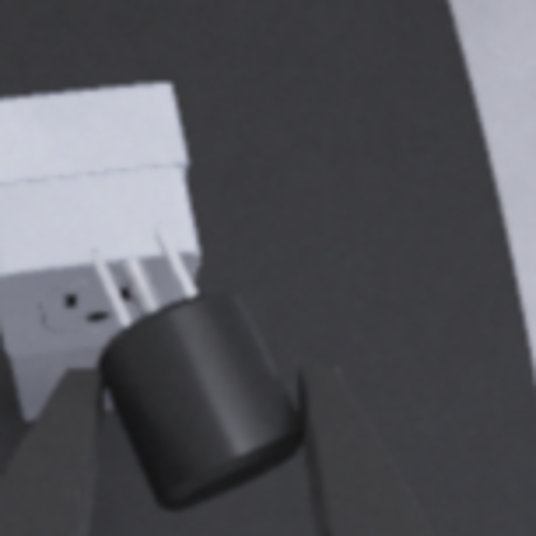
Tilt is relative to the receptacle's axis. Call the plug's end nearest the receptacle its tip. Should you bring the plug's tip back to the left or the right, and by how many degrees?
The right, 14°
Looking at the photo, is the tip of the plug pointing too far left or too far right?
It's pointing too far left.
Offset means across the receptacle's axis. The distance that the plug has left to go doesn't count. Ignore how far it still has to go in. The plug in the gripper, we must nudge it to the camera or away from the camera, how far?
Away from the camera, 40 mm.
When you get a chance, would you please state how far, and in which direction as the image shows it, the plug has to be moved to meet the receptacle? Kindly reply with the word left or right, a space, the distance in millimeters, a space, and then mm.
left 8 mm
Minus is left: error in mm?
8 mm
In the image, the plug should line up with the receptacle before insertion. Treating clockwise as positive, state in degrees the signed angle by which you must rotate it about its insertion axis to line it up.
+7°
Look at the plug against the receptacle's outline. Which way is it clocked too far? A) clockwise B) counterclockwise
B
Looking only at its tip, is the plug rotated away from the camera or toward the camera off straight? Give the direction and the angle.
Toward the camera, 5°
